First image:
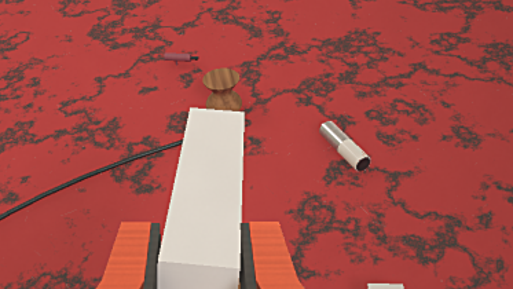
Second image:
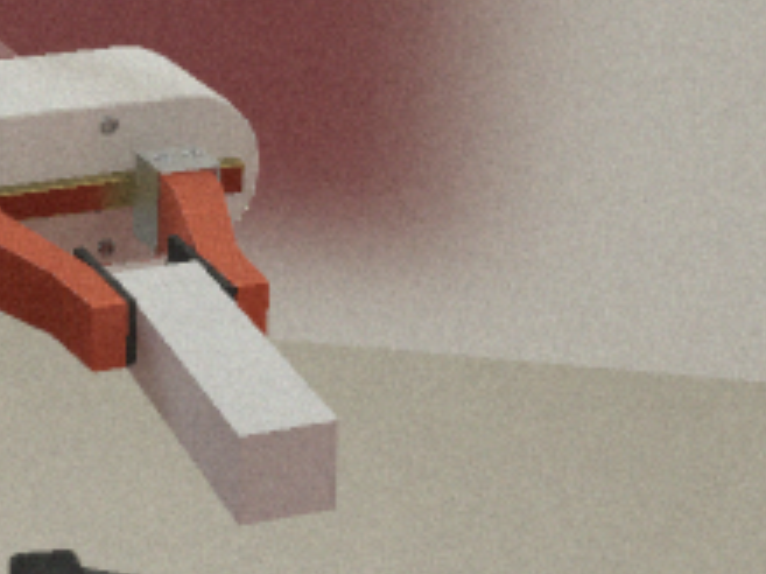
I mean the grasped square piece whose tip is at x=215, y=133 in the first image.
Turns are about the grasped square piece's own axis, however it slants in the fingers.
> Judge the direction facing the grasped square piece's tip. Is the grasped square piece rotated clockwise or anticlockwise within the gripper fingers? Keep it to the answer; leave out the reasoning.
Anticlockwise
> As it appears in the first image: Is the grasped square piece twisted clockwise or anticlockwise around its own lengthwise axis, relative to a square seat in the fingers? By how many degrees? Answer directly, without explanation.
3.0° clockwise
